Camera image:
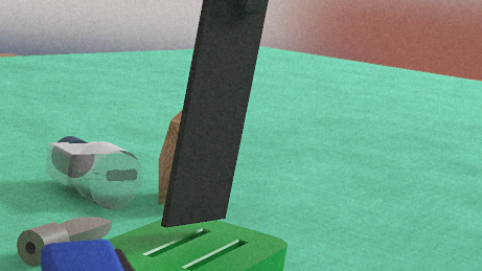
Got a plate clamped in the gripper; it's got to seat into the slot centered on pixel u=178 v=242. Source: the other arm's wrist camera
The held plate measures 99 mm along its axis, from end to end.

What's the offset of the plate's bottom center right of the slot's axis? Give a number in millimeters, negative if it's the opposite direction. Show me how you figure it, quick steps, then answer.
Bottom at (194, 222), slot at (178, 242)
Gap along the axis ≈ 6.3 mm
Pushed straight in, it lands at (192, 240)
Its miss has a component of 12.9 px right
Scale that way ≈ 3.06 px/mm
Offset = 12.9 / 3.06 = 4.2 mm
So: 4.2
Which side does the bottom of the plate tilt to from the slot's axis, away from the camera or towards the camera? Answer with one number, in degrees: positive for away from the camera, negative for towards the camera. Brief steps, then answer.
If it were straight, the plate would be seen about 73° from end-on
It's seen about 79° from end-on
Its rear end leans 79 - 73 = 6° away from the camera, so its bottom points towards the camera
So: -6
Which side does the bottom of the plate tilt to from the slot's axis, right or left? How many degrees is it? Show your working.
Bottom at (194, 222)
50 mm back along its center line: (223, 74)
If it were straight, that would be at (215, 74)
The difference has a component of 7.2 px right
At about 3.17 px/mm, that's 7.2 / 3.17 = 2.3 mm
Its rear end leans asin(2.3 / 50) = 3° that way, so its bottom points left
So: left, 3 deg
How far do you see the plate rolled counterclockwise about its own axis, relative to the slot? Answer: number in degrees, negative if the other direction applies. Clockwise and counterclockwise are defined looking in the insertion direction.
-3
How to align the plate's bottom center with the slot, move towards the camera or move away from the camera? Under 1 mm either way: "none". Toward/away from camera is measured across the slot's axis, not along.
towards
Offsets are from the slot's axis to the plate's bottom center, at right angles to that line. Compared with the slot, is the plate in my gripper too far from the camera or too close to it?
It's too far from the camera.
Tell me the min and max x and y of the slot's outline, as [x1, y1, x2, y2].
[144, 229, 209, 256]
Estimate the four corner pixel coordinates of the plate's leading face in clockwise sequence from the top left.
(160, 226), (220, 217), (225, 219), (166, 227)
